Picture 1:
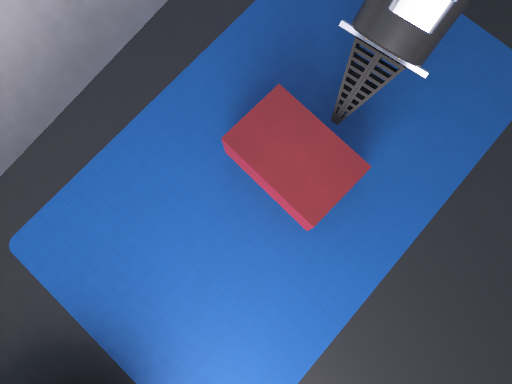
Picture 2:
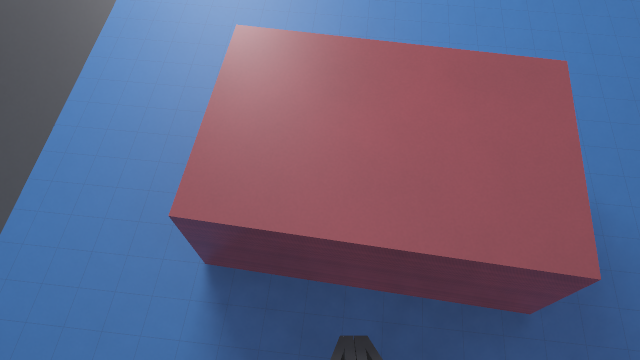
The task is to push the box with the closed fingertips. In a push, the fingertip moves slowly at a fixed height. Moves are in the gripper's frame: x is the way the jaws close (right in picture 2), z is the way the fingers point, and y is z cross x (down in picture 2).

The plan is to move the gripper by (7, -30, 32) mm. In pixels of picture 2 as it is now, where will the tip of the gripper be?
(367, 229)

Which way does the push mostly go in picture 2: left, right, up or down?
up

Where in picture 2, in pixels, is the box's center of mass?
(379, 166)

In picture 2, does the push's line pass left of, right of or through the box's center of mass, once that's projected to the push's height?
Through it

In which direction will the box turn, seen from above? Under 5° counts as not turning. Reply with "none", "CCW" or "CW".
none
